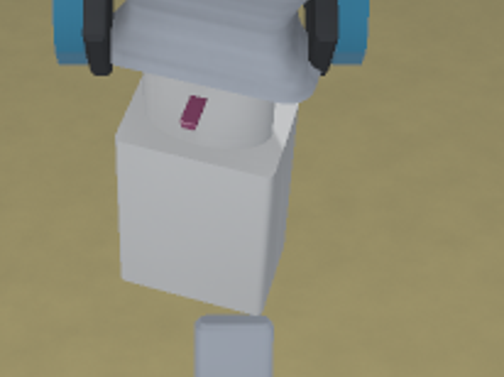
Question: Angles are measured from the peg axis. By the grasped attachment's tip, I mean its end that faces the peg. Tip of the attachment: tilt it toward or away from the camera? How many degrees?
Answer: Toward, 31.2°

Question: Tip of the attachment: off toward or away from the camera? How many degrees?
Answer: Away, 31.2°

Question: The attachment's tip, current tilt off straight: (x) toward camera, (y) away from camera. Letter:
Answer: y

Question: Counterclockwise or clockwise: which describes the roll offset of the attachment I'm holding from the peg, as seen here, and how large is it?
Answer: Clockwise, 18.2°.

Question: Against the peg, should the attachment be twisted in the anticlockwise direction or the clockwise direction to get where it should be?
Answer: anticlockwise

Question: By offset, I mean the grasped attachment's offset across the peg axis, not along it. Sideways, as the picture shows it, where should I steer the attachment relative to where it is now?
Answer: Further right

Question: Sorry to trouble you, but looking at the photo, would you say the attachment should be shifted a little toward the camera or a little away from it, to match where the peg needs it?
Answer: away
